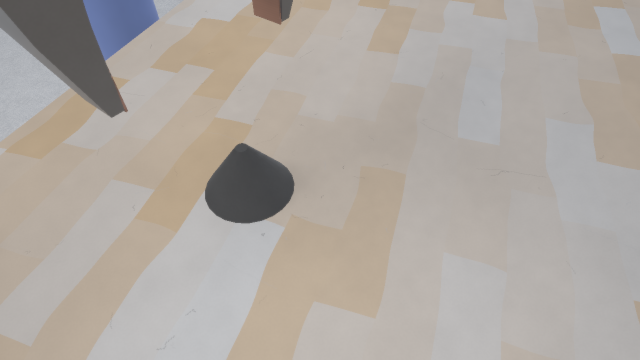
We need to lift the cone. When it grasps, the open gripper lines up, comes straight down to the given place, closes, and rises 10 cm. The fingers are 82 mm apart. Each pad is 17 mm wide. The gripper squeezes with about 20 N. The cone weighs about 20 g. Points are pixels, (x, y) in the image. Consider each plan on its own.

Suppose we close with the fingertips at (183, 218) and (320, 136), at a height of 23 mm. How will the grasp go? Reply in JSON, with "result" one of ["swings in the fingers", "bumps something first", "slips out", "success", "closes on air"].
{"result": "slips out"}

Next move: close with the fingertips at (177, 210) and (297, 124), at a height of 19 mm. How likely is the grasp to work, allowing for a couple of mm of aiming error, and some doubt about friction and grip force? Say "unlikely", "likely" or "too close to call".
too close to call

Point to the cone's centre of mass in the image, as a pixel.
(247, 176)
